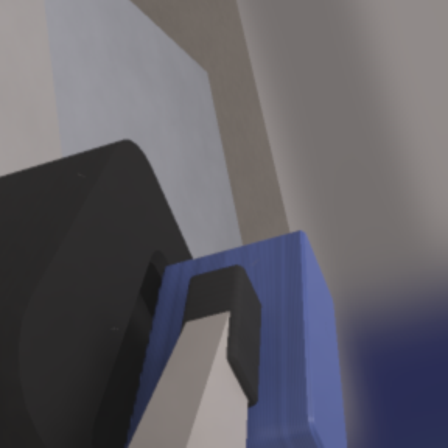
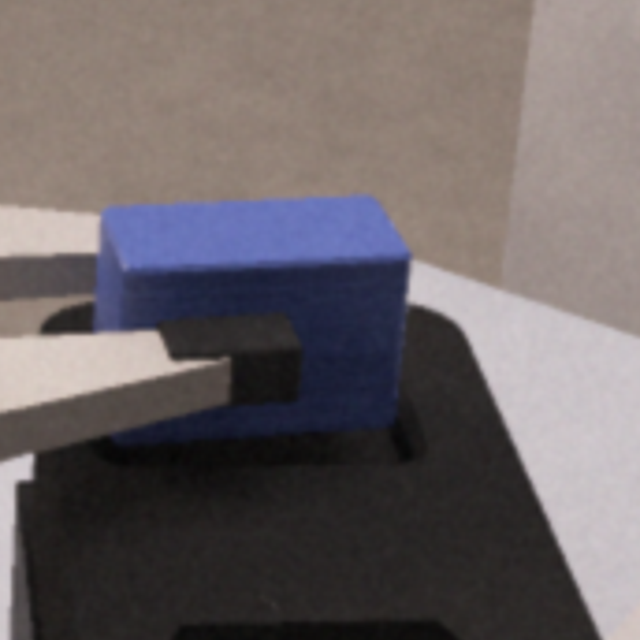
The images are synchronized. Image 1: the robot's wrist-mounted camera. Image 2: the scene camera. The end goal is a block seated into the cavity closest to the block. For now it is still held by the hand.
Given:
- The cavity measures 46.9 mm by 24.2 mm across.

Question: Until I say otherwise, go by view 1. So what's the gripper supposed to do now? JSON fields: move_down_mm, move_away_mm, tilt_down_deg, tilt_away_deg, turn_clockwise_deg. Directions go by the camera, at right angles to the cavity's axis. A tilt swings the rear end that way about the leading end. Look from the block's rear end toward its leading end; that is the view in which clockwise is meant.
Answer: {"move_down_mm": -1.3, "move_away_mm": 1.5, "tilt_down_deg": 0, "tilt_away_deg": 0, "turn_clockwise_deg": 6}
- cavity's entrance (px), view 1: (158, 383)
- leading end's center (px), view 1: (167, 389)
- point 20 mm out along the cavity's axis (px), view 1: (262, 358)
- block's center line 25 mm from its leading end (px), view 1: (301, 356)
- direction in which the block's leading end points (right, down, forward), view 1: [-0.95, 0.29, 0.13]
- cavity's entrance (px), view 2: (252, 415)
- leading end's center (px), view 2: (241, 403)
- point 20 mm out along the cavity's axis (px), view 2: (262, 299)
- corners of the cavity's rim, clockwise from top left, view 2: (92, 376), (388, 373), (419, 456), (106, 460)
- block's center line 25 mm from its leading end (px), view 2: (253, 256)
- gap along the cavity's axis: 2.1 mm
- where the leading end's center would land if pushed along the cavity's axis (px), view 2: (240, 415)
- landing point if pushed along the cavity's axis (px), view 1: (156, 392)
